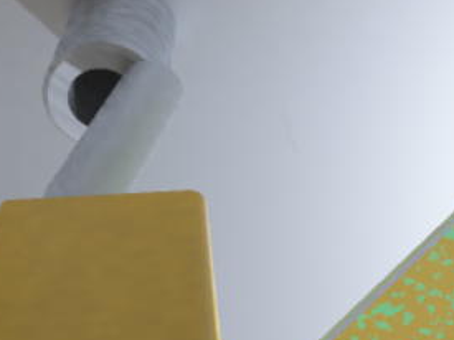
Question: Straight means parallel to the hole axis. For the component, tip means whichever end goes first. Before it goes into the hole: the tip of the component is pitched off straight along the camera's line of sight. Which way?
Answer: Toward the lens
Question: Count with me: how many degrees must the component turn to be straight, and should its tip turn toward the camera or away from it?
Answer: 9 degrees, away from the camera.
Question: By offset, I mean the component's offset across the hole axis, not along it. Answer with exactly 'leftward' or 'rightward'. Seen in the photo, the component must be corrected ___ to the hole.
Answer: leftward
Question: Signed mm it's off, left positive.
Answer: -3.0 mm
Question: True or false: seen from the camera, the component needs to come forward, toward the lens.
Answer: False
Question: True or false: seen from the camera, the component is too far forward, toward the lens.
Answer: True
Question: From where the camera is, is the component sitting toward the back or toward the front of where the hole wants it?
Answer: front
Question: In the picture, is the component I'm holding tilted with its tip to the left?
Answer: No
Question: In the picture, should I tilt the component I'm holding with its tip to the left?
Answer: Yes
